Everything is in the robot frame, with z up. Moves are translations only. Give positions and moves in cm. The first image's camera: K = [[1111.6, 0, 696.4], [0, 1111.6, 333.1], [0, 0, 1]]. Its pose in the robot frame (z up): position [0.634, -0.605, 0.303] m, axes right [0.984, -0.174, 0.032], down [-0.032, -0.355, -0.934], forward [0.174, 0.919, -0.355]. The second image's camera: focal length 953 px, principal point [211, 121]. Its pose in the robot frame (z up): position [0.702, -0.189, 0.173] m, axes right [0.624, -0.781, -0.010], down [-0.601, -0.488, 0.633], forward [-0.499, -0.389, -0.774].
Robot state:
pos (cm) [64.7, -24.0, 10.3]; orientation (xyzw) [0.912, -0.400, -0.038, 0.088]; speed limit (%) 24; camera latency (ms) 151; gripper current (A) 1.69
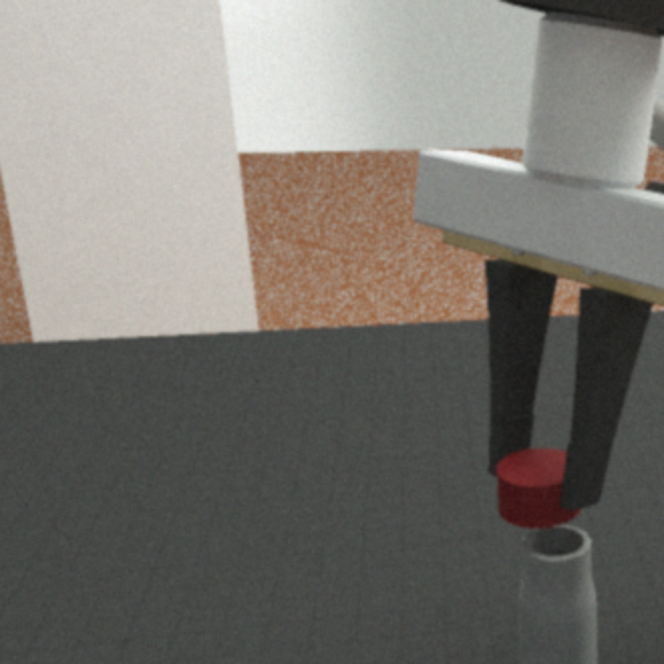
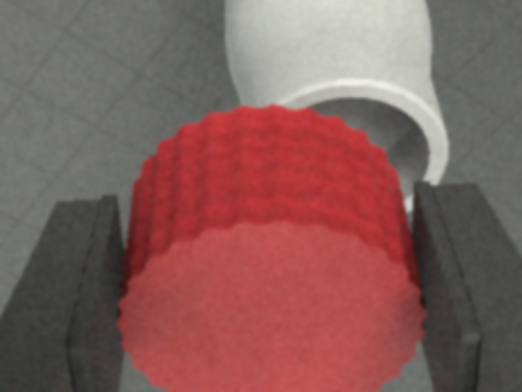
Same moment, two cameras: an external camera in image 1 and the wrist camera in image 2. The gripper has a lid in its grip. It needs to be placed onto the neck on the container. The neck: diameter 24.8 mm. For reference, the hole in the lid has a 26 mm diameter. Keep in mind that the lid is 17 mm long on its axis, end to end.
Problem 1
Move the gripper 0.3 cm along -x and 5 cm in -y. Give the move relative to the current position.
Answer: [-0.3, -5.0, 0.0]
